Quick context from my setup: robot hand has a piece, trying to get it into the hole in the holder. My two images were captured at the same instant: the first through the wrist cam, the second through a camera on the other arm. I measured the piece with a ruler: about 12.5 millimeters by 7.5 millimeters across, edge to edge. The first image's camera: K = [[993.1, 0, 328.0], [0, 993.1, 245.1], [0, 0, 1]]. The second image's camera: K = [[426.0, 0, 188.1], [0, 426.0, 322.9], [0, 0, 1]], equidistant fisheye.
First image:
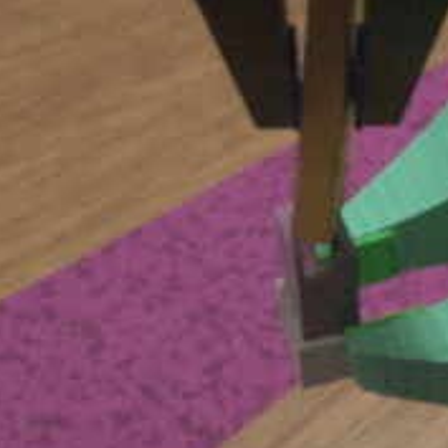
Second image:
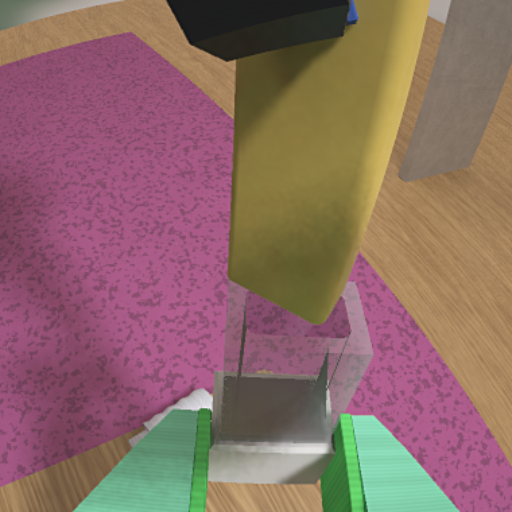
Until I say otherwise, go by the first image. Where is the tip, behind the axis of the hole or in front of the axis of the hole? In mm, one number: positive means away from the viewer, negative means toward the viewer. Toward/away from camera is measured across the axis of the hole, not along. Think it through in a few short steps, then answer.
The first image: tip at (318, 220), hole at (315, 230)
The second image: tip at (286, 280), hole at (297, 311)
Let g be the gap along the axis, d the offset away from the first image's camera, and s the offset to the right in the first image
s ≈ 0.7 mm
In the first image it looks 2.1 mm out along the axis: 0.68 g + 0.74 d = 2.1
In the second image it looks -2.1 mm across the axis (right is positive): 1.0 d + 0.03 s = -2.1
Solving: g = 5.4 mm, d = -2.1 mm
So: -2.1

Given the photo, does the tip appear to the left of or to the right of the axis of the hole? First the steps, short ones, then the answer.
Tip at (318, 220), hole at (315, 230)
Gap along the axis ≈ 5.3 mm
Pushed straight in, it lands at (319, 238)
Its miss has a component of 3.5 px to the right
Scale that way ≈ 5.05 px/mm
Offset = 3.5 / 5.05 = 0.7 mm
So: Right

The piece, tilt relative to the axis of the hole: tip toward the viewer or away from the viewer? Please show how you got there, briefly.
Tip at (318, 220)
30 mm back along its center line: (329, 95)
If it were straight, that would be at (310, 99)
The difference has a component of 3.4 px away from the viewer
At about 3.78 px/mm, that's 3.4 / 3.78 = 0.9 mm
Its tail end leans asin(0.9 / 30) = 2° that way, so its tip points toward the viewer
So: Toward

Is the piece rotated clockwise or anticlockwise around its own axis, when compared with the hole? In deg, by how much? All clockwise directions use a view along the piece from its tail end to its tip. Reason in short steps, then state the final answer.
Across its tip, its midline runs from (299, 215) to (336, 224)
Matched to the hole, that would run from (299, 222) to (336, 217)
So it's rolled about 31° clockwise
So: 31 degrees clockwise

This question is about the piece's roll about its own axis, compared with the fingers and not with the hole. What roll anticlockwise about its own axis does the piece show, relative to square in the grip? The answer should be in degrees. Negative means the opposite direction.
-16

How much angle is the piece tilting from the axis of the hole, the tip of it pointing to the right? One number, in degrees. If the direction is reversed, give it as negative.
-6

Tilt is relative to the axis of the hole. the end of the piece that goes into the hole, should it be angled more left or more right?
right
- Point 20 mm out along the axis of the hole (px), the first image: (310, 157)
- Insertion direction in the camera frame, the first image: [0.04, 0.67, 0.75]
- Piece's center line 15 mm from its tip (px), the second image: (308, 171)
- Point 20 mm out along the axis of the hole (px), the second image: (327, 165)
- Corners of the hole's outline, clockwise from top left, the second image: (245, 287), (342, 292), (352, 338), (246, 333)
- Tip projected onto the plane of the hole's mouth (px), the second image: (280, 312)

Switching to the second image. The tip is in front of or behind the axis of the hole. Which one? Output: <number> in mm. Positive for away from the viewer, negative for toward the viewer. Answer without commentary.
-0.7

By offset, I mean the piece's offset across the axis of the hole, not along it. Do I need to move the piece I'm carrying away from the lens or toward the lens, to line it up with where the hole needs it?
I need to move it away from the lens.

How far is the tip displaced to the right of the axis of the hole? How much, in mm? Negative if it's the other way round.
-2.1

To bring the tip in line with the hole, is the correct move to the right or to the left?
Right

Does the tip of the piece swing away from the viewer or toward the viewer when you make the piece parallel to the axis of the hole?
Toward
